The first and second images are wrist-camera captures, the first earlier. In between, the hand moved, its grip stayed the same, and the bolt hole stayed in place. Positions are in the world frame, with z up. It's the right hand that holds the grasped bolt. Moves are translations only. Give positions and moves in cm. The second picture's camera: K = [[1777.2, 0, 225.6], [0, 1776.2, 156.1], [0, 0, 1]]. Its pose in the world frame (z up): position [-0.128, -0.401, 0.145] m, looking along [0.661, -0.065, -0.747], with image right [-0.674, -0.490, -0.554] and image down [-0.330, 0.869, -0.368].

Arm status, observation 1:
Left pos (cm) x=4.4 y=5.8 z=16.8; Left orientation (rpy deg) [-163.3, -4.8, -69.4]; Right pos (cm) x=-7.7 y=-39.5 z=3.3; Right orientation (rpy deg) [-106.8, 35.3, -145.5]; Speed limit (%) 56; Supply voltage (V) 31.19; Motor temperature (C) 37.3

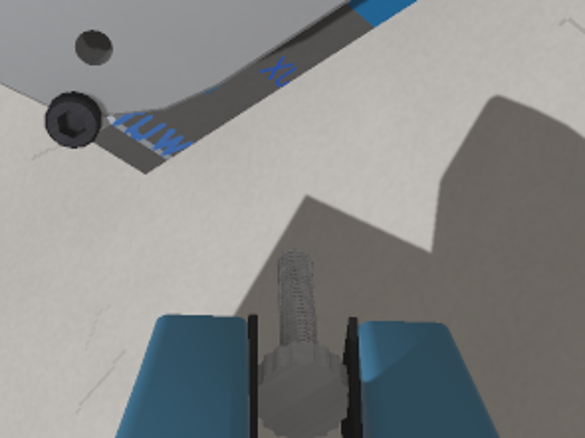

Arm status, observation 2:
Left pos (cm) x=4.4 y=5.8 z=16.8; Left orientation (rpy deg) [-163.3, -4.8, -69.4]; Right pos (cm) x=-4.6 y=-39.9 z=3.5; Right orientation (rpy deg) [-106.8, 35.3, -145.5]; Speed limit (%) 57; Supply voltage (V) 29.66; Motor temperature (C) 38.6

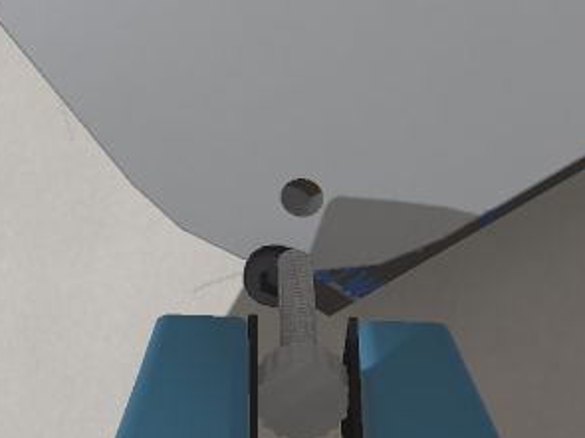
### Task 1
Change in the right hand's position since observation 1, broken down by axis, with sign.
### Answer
x=3.1 y=-0.4 z=0.2

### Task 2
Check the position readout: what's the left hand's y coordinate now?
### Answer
5.8 cm

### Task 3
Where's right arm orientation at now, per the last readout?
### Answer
[-106.8, 35.3, -145.5]
